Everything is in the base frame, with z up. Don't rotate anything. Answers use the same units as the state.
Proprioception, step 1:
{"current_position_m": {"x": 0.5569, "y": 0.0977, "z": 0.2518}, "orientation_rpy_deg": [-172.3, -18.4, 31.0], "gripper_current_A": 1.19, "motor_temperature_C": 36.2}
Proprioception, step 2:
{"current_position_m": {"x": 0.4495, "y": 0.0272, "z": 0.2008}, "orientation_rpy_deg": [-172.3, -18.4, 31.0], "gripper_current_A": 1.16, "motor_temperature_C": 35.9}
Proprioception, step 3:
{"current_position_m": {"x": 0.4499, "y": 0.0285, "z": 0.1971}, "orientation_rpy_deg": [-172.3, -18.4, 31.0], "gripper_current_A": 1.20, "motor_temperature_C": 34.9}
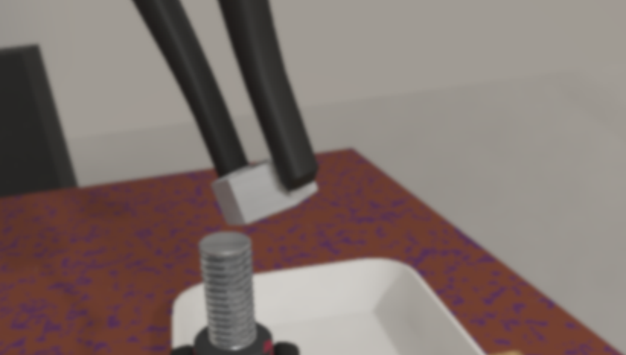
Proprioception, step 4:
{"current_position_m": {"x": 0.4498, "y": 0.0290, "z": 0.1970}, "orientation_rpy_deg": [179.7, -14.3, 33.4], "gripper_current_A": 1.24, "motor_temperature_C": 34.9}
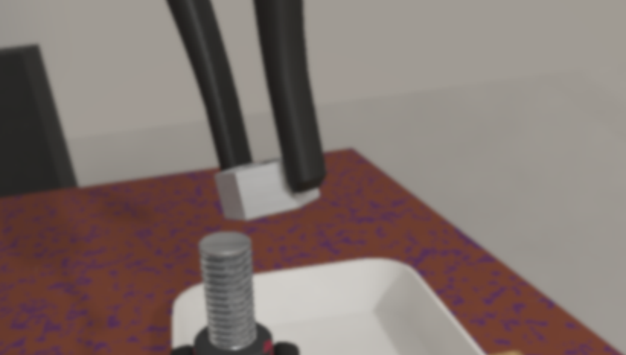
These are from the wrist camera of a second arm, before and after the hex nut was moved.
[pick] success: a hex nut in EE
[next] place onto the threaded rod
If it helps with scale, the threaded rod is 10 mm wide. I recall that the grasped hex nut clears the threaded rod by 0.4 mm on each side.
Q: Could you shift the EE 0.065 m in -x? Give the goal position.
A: {"x": 0.3848, "y": 0.0290, "z": 0.1970}
